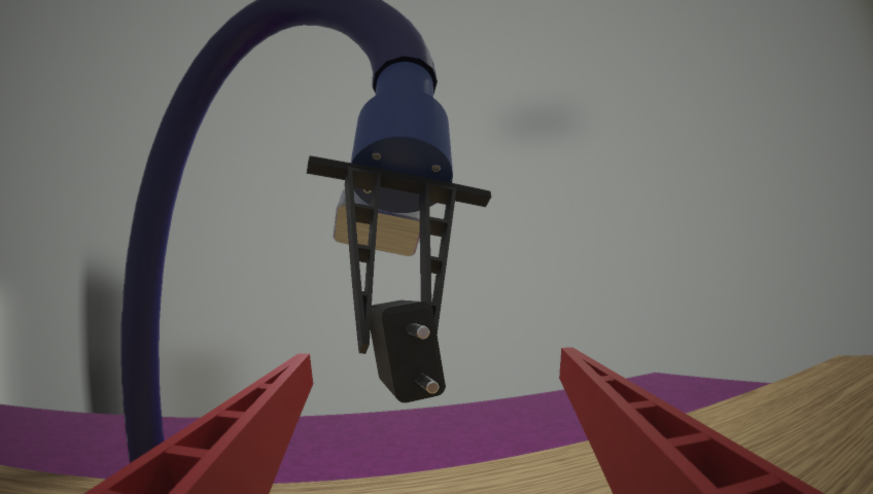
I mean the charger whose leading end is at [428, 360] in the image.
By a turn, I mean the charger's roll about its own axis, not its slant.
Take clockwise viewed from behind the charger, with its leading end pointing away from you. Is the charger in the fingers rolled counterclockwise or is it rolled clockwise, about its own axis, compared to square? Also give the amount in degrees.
clockwise, 17°
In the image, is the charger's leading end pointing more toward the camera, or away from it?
toward
